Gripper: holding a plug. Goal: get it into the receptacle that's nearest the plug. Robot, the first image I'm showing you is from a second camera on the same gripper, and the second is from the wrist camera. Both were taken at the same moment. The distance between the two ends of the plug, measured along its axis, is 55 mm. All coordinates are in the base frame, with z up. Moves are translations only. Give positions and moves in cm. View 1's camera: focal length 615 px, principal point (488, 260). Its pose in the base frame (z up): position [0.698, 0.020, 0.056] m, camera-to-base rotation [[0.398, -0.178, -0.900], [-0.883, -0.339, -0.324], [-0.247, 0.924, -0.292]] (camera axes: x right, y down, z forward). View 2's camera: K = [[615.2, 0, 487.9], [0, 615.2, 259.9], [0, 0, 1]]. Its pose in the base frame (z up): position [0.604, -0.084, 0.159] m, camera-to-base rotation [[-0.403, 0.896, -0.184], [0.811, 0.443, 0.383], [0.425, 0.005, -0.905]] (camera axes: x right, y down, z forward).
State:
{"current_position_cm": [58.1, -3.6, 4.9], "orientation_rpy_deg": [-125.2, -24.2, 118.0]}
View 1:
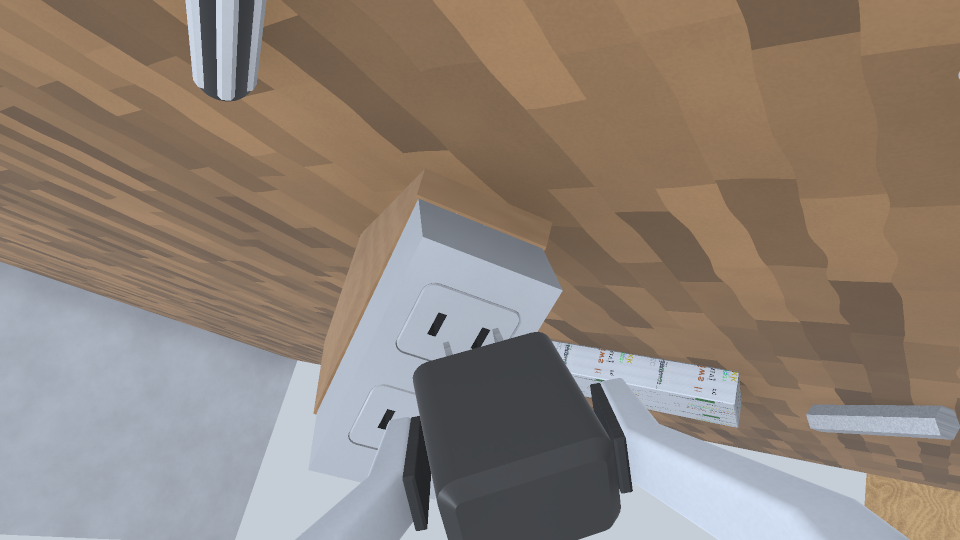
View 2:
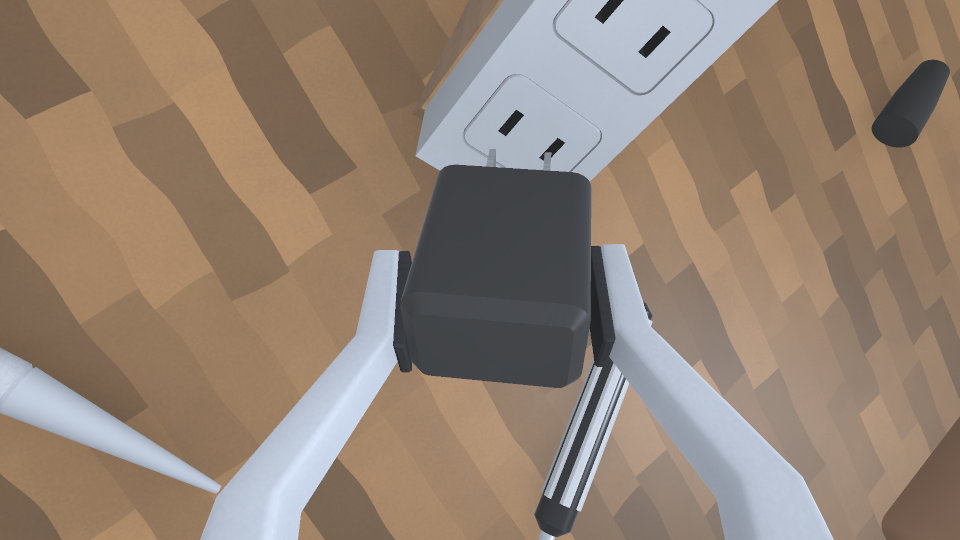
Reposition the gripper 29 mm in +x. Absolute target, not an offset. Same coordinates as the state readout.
[61.0, -3.6, 4.9]
